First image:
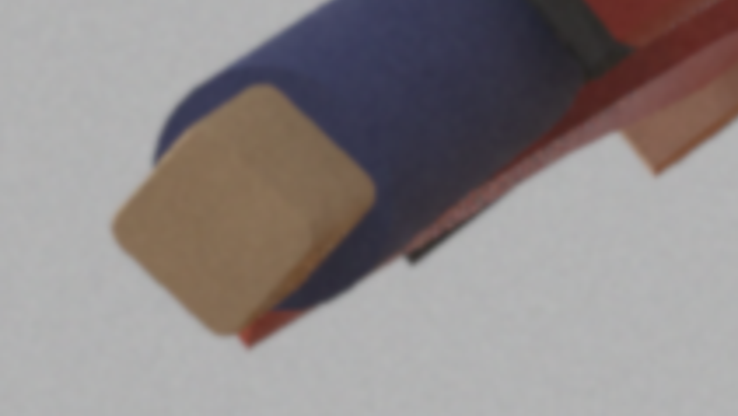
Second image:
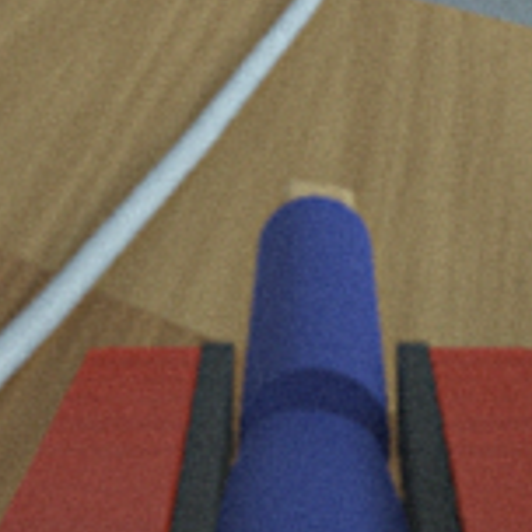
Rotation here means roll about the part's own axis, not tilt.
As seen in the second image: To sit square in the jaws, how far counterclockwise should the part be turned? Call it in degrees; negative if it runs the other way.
9

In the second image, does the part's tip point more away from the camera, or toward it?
Away

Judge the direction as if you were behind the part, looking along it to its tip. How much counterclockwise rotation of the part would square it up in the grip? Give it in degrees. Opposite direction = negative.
9

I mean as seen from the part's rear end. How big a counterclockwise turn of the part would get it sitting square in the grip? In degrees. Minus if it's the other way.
9
